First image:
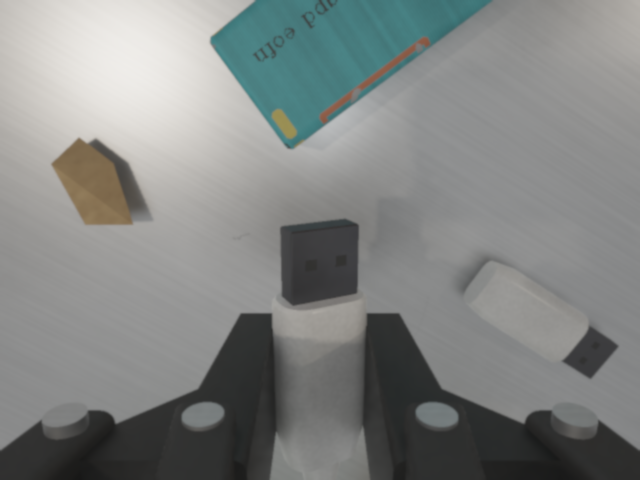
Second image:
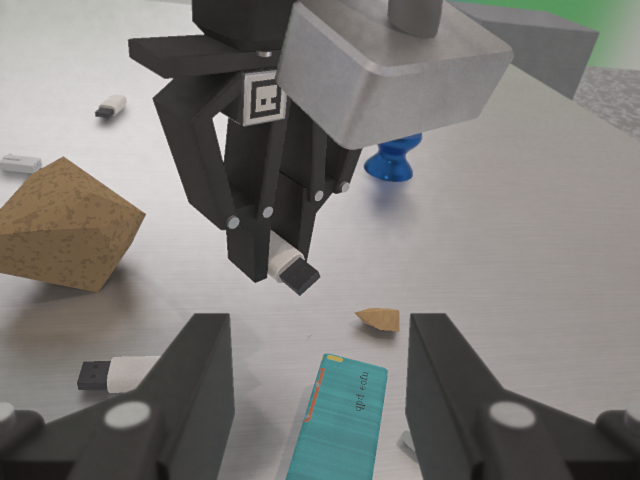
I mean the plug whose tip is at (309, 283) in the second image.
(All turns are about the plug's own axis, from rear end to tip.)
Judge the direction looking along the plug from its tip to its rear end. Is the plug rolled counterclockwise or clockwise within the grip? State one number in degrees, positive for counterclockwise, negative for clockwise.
27
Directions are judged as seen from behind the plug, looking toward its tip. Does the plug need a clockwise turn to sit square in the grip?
no
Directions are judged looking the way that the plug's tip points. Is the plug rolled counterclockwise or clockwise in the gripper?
clockwise
